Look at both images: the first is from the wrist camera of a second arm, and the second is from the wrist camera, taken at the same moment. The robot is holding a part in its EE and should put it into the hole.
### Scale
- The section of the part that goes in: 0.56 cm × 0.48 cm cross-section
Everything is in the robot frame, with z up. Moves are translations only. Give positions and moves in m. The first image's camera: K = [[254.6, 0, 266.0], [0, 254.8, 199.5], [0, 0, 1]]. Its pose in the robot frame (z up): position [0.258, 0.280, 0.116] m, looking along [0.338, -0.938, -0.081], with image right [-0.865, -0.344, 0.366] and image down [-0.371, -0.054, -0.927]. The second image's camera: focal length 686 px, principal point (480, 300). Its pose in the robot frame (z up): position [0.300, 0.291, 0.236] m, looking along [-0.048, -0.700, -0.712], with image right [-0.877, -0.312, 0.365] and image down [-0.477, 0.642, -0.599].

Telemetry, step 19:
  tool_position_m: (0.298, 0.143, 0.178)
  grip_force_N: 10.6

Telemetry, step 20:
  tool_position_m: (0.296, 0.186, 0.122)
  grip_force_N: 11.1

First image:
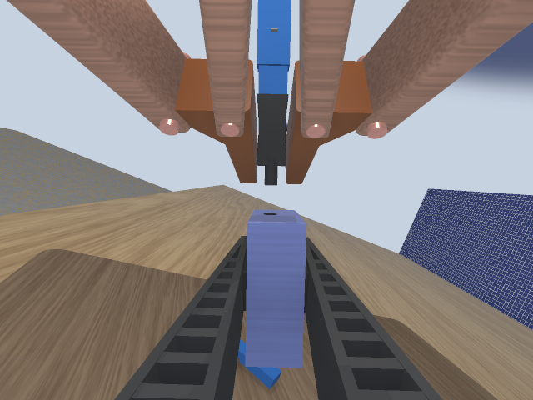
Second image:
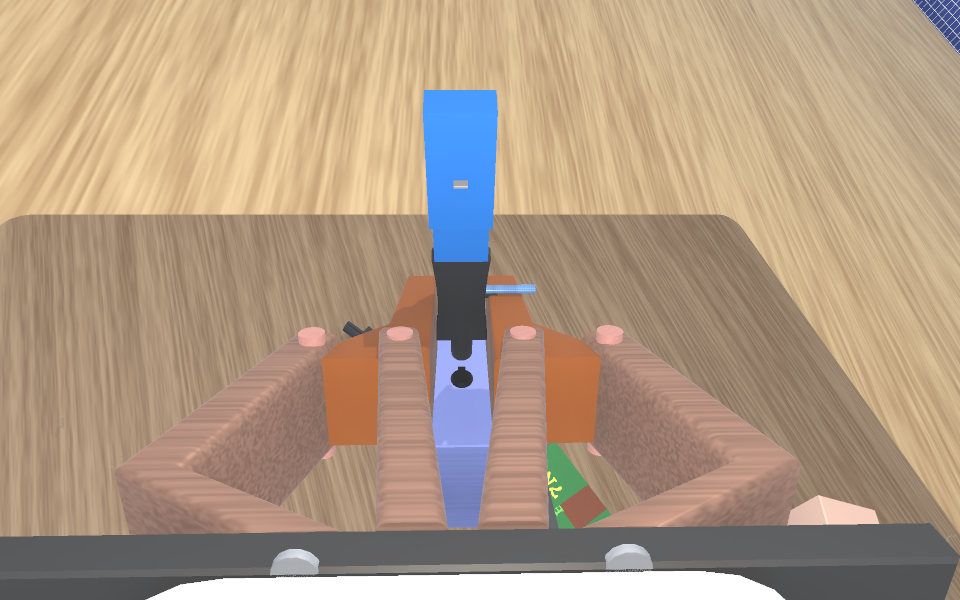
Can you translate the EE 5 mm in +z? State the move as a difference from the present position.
(0.000, 0.000, 0.005)

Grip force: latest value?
11.1 N

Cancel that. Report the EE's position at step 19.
(0.298, 0.143, 0.178)
